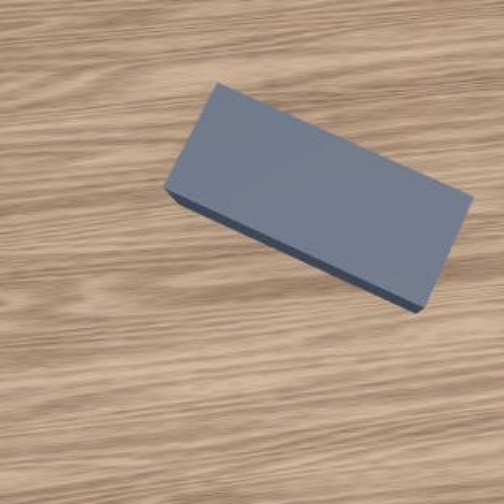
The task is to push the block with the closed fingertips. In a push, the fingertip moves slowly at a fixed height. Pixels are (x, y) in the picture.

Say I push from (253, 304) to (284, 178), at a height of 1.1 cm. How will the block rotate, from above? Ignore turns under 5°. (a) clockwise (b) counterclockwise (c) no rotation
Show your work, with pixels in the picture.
In the picture, it goes mostly up.
The center of mass is at (319, 201).
The push's line passes left of the center of mass.
Pushing up, left of the center of mass, turns it clockwise.
Answer: a
